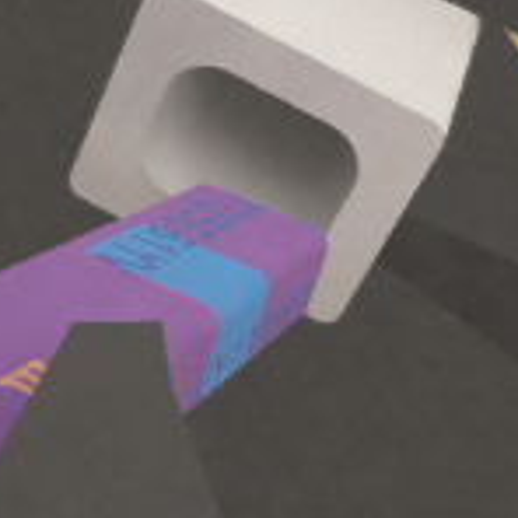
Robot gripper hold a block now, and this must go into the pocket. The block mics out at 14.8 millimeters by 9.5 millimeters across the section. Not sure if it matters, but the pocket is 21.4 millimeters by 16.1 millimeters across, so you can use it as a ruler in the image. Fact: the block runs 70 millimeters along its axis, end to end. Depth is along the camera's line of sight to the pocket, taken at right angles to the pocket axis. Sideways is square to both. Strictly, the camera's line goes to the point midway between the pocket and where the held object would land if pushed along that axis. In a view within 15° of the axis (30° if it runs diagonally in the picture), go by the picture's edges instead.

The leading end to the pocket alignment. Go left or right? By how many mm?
Left, 4.2 mm
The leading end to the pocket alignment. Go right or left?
Left
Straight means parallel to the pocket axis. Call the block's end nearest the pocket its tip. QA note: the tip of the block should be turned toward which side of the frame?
Left
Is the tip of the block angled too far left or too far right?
Too far right
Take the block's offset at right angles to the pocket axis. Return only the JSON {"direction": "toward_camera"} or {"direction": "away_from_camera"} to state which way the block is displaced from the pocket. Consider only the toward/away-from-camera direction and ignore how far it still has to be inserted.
{"direction": "away_from_camera"}
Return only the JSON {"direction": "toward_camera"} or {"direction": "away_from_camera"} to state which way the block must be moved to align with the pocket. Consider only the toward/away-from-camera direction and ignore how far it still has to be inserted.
{"direction": "toward_camera"}
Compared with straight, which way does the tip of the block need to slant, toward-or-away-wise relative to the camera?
Toward the camera
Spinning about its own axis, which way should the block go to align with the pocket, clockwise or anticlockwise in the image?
It should go clockwise.
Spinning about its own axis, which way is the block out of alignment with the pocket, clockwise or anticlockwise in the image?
It's out anticlockwise.
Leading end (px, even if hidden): (250,249)
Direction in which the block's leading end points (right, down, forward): [0.33, -0.22, 0.92]
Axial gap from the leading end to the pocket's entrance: 10.4 mm
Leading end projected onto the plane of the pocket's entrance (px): (274,199)
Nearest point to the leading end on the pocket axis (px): (221,209)
